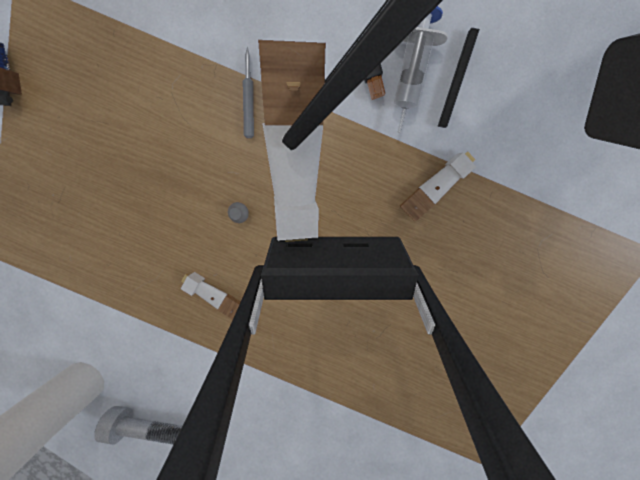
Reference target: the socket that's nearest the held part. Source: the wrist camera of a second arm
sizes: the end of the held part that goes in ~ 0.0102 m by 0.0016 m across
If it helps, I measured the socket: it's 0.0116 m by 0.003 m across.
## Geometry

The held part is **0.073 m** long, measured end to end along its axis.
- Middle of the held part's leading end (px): (296, 240)
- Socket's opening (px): (299, 244)
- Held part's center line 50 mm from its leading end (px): (293, 121)
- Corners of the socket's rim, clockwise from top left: (287, 242), (312, 242), (312, 246), (287, 246)
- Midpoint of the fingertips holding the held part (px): (288, 140)
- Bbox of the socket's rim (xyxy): [287, 242, 312, 246]
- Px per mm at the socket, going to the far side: 1.1
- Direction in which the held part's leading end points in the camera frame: [-0.03, 0.84, 0.55]
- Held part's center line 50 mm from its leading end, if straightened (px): (289, 120)
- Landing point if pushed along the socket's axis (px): (296, 247)
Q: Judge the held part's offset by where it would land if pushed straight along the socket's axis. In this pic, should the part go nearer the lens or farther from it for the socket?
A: Farther
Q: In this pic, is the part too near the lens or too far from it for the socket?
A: Too near
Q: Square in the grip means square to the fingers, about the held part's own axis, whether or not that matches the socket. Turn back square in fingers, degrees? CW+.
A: +9°
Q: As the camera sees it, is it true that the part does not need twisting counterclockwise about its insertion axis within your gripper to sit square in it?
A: Yes
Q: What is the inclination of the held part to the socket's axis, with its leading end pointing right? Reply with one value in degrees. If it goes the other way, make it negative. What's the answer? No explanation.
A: -1
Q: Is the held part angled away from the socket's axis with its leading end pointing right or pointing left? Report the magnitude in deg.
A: Left, 1 deg
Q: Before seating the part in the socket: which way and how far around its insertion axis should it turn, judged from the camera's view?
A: clockwise 11°
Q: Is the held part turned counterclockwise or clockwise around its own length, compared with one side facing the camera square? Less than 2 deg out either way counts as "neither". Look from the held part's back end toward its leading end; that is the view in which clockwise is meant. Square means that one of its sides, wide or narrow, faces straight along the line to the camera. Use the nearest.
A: Counterclockwise
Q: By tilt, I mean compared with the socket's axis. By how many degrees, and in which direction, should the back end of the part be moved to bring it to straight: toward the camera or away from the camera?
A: 2°, away from the camera
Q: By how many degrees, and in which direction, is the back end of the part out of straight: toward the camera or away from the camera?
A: 2°, toward the camera
